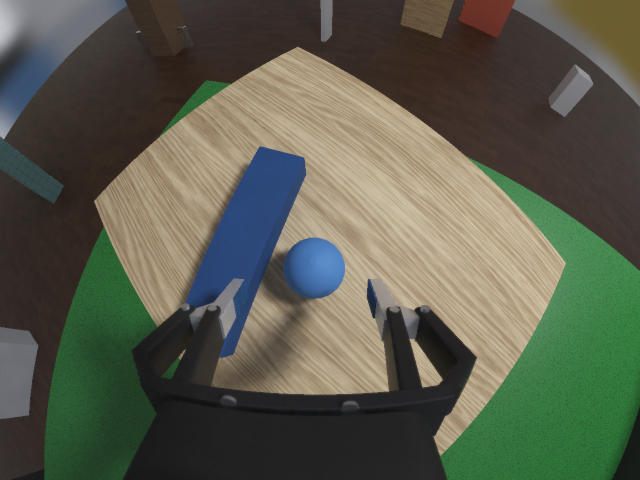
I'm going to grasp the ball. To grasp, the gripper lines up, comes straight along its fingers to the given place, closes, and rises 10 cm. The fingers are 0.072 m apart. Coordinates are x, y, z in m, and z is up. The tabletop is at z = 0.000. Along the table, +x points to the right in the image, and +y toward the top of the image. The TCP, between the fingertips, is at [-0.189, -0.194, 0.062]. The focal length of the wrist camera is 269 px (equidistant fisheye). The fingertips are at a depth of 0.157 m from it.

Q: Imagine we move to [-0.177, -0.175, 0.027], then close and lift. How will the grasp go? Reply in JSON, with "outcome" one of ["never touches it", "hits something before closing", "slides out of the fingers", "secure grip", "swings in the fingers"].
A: {"outcome": "secure grip"}

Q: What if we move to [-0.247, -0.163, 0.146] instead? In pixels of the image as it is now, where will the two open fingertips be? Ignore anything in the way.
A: [90, 181] and [230, 163]

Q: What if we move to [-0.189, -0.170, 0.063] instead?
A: [249, 250] and [365, 249]

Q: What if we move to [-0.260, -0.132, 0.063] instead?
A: [165, 199] and [256, 194]

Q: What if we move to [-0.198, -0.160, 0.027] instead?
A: [250, 249] and [345, 249]
